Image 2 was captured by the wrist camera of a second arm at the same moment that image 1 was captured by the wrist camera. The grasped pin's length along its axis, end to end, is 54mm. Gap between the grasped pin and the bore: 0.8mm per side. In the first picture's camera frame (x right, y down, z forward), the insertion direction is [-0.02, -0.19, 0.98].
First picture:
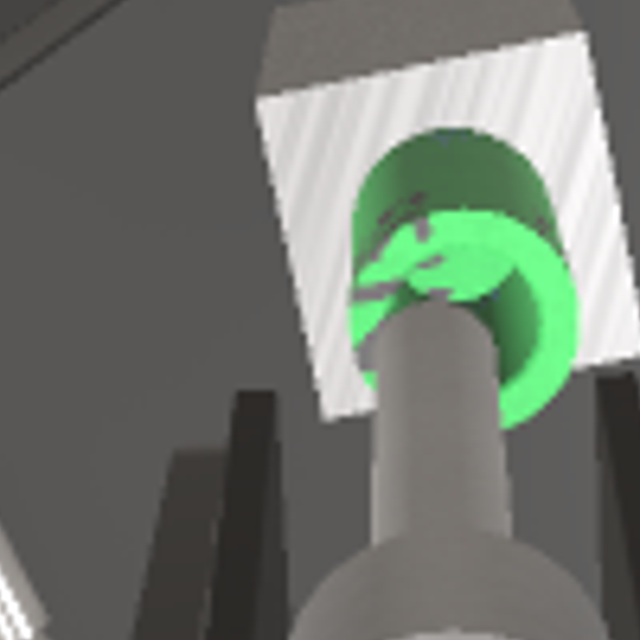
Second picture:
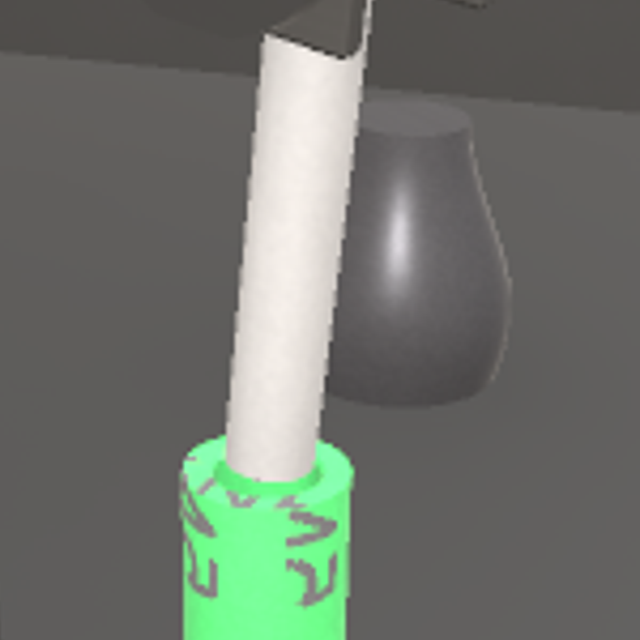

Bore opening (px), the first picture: (465, 323)
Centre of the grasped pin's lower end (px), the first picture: (434, 359)
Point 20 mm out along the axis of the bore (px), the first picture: (475, 409)
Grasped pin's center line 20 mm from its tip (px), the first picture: (440, 491)
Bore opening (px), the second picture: (267, 469)
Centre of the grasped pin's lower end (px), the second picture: (269, 458)
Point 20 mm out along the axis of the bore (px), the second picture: (271, 212)
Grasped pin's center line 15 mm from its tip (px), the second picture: (289, 271)
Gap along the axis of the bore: 2.1 mm
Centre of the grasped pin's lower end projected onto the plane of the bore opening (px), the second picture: (268, 483)
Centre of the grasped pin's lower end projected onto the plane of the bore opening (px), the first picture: (433, 350)
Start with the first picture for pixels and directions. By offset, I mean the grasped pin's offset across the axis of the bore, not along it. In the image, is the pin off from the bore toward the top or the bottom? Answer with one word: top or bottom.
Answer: bottom
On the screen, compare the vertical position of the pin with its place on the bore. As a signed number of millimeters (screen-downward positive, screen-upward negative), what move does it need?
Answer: -1.5 mm
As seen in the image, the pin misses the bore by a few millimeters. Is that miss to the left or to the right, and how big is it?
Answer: To the left, 1.7 mm
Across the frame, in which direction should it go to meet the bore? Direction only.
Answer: right
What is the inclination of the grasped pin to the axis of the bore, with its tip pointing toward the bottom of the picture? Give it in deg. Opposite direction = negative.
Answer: -6
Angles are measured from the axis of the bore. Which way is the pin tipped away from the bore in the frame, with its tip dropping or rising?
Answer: rising
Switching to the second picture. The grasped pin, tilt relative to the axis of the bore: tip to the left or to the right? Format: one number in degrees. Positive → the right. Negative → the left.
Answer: -5
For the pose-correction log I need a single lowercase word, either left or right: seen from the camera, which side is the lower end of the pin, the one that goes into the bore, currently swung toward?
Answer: left
